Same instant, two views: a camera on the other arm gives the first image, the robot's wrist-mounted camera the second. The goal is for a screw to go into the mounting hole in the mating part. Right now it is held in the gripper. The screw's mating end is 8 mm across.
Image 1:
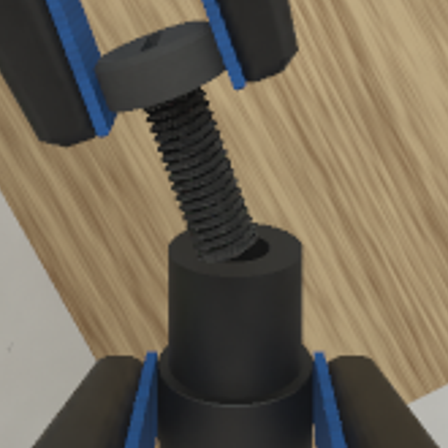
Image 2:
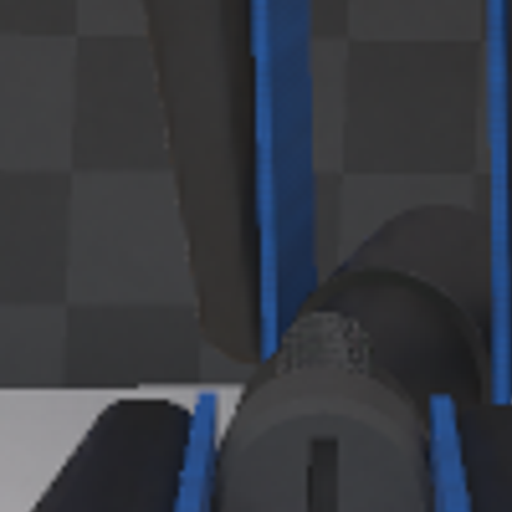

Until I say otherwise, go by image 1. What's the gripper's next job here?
Swing the screw's rear end 19° right, pivoting on its tip. Shift the screw 1.0 mm right and 9.5 mm to the far side. Then push it straight in.
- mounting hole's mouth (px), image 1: (235, 247)
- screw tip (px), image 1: (227, 247)
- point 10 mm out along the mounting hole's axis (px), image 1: (235, 174)
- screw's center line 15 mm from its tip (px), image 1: (186, 133)
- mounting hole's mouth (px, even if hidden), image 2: (330, 451)
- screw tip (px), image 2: (325, 356)
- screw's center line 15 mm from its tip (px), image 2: (324, 436)
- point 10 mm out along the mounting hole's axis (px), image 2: (287, 503)
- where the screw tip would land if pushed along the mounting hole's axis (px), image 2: (341, 339)
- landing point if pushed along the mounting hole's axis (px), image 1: (227, 279)
